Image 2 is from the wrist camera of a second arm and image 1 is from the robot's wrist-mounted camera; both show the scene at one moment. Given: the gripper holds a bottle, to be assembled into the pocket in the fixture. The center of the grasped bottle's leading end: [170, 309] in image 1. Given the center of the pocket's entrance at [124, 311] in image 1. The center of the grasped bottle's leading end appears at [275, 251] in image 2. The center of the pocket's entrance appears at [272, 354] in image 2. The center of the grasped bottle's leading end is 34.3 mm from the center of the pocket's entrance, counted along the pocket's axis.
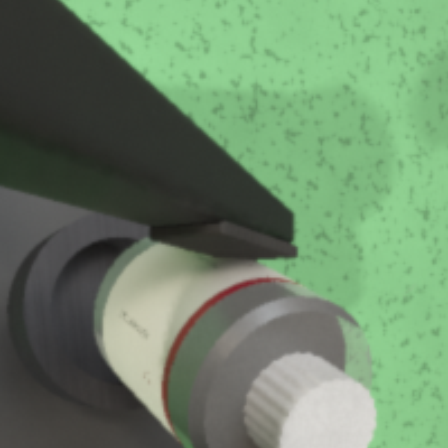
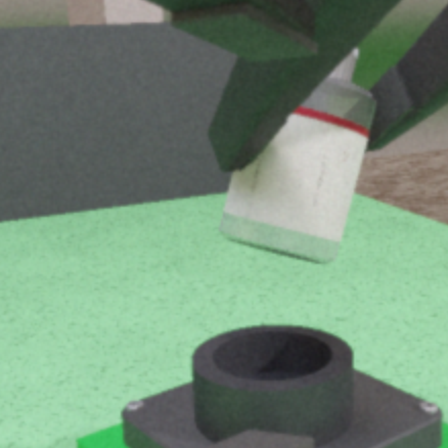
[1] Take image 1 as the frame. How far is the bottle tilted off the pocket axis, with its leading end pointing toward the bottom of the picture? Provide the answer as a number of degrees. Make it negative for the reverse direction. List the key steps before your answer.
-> Leading end at [170, 309]
50 mm back along its center line: [282, 396]
If it were straight, that would be at [281, 291]
The difference has a component of 104.8 px toward the bottom of the picture
At about 5.82 px/mm, that's 104.8 / 5.82 = 18.0 mm
Its tail end leans asin(18.0 / 50) = 21° that way, so its leading end points toward the top of the picture
Answer: -21
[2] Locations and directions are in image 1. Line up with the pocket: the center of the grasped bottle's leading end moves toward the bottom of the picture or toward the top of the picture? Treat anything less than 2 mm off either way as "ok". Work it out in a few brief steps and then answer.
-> Leading end at [170, 309], pocket at [124, 311]
Gap along the axis ≈ 34.3 mm
Pushed straight in, it lands at [121, 317]
Its miss has a component of 5.9 px toward the bottom of the picture
Scale that way ≈ 3.85 px/mm
Offset = 5.9 / 3.85 = 1.5 mm
Answer: ok
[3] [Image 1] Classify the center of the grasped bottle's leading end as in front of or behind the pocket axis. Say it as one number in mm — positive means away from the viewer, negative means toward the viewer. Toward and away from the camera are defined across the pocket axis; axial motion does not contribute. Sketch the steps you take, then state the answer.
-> Image 1: leading end at [170, 309], pocket at [124, 311]
Image 2: leading end at [275, 251], pocket at [272, 354]
Let g be the gap along the axis, d the offset away from image 1's camera, and s the offset downward in image 1
s ≈ 1.5 mm
In image 1 it looks 10.1 mm out along the axis: 0.33 g + 0.95 d - 0.01 s = 10.1
In image 2 it looks 31.4 mm out along the axis: 0.91 g + 0.29 d + 0.28 s = 31.4
Solving: g = 34.5 mm, d = -1.3 mm
Answer: -1.3
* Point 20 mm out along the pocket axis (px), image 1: [151, 306]
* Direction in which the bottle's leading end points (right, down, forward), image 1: [-0.47, -0.37, 0.80]
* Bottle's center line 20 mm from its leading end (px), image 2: [291, 188]
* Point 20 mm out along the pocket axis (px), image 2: [270, 295]
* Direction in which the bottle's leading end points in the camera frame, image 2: [-0.25, 0.97, 0.06]
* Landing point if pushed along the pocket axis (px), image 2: [278, 353]
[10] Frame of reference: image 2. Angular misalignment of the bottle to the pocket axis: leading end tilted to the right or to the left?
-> Left
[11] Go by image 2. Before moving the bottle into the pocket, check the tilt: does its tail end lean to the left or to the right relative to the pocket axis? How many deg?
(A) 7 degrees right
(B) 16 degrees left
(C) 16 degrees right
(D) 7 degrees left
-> C
